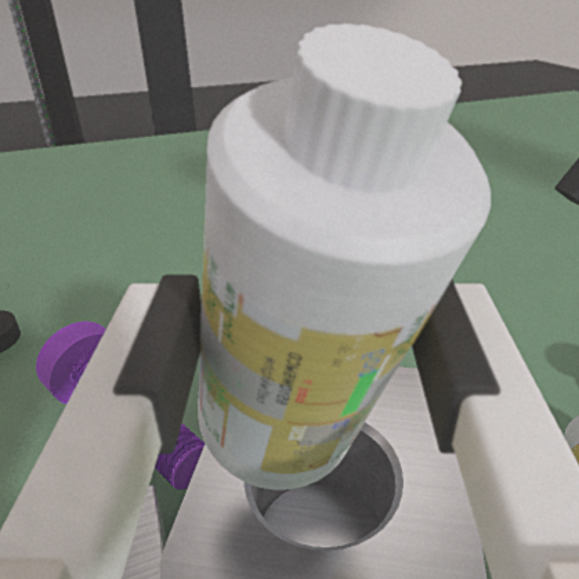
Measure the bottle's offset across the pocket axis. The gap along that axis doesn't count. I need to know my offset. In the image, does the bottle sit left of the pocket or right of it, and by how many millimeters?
Left of it, 12 mm
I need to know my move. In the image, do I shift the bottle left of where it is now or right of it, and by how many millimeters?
Right of it, 12 mm
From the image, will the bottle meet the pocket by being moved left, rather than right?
No
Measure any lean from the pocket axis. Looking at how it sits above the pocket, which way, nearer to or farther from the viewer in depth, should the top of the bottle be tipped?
Away from the viewer
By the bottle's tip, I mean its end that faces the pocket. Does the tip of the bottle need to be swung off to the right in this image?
Yes.
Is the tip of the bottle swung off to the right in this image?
No.
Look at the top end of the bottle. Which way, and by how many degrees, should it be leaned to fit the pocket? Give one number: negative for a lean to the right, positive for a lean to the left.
+10°
